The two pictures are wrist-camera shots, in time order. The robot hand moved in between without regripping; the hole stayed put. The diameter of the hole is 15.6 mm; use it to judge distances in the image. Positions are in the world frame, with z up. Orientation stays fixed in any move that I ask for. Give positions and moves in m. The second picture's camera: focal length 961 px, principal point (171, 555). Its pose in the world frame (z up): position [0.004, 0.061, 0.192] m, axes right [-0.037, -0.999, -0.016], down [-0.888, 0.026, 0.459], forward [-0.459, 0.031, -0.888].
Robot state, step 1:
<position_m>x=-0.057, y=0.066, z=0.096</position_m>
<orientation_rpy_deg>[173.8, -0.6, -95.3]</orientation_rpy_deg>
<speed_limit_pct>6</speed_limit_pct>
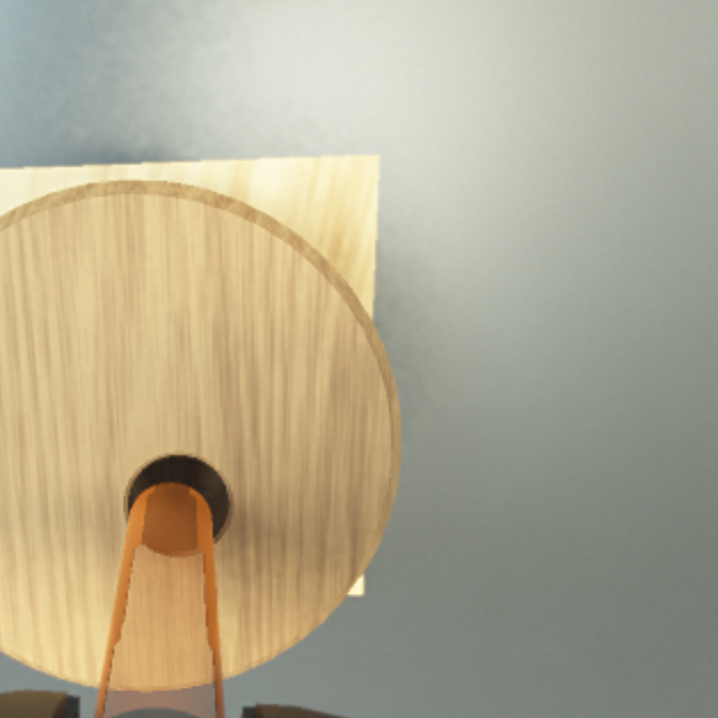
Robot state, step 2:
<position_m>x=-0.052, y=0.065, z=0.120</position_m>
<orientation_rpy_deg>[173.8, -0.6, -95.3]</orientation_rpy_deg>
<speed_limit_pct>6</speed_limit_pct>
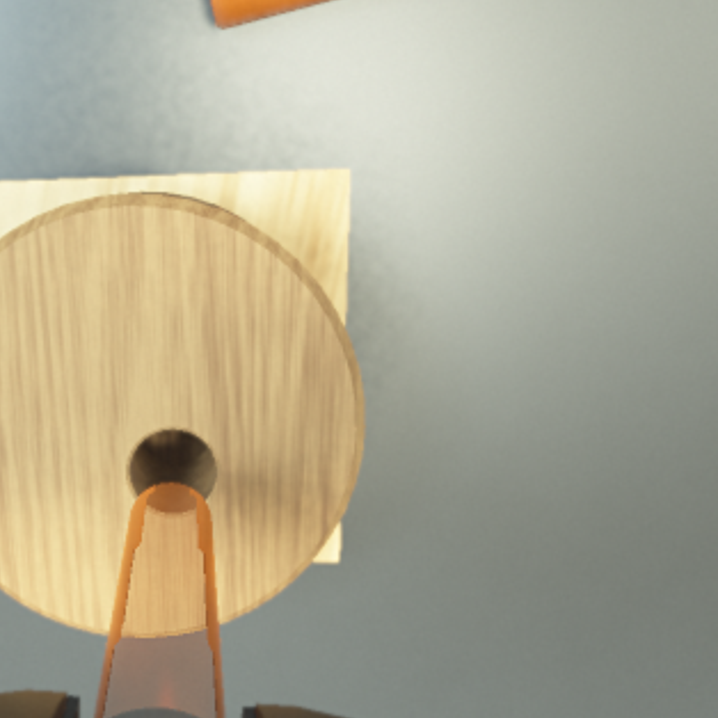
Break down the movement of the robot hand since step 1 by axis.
x=0.005, y=-0.001, z=0.024
